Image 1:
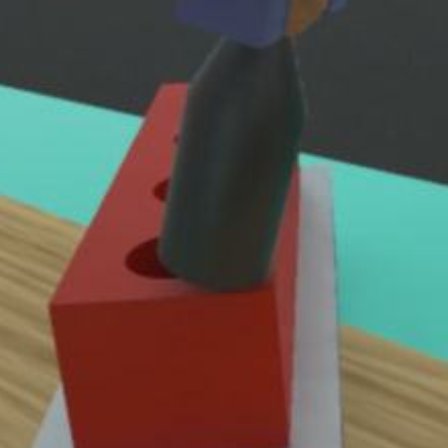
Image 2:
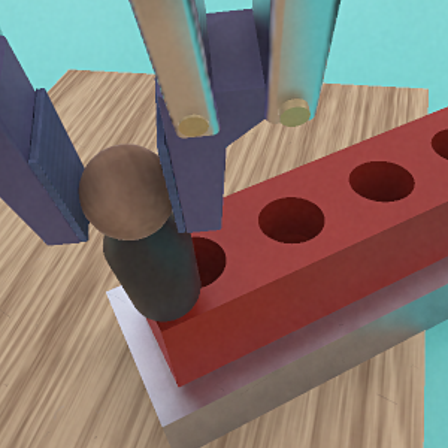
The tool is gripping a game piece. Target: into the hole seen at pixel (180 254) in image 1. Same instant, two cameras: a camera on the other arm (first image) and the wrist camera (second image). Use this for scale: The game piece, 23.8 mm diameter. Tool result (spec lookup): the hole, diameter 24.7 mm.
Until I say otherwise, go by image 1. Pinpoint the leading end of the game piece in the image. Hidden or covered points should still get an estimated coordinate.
[214, 259]
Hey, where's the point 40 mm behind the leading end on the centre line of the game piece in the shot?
[251, 83]
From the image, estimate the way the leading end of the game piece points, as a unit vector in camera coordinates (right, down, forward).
[-0.22, 0.88, 0.42]
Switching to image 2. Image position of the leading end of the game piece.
[165, 287]
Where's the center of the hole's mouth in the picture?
[191, 262]
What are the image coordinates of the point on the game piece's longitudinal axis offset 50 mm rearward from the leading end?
[137, 215]
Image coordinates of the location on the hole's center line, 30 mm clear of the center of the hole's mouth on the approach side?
[179, 200]
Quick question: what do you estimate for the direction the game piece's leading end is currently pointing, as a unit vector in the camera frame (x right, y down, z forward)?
[0.07, 0.44, 0.89]
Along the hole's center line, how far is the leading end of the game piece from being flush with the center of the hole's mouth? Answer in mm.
4.4 mm
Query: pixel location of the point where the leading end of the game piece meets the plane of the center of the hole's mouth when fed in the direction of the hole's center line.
[167, 295]
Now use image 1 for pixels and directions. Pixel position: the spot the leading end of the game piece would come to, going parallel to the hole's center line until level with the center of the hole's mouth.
[216, 278]
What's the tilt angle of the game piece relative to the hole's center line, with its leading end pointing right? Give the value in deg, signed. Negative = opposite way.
-16
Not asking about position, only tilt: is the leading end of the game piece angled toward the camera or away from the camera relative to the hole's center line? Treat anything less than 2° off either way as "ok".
away
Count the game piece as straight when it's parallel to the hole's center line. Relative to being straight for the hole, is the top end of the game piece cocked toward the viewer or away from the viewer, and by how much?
Toward the viewer, 8°
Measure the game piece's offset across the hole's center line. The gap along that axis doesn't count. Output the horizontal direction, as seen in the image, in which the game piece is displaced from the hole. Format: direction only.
right
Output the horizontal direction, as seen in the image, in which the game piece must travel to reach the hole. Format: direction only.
left
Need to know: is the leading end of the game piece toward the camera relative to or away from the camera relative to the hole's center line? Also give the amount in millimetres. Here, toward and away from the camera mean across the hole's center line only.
toward, 14.5 mm
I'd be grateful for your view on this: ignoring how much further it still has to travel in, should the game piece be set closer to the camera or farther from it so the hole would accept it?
farther
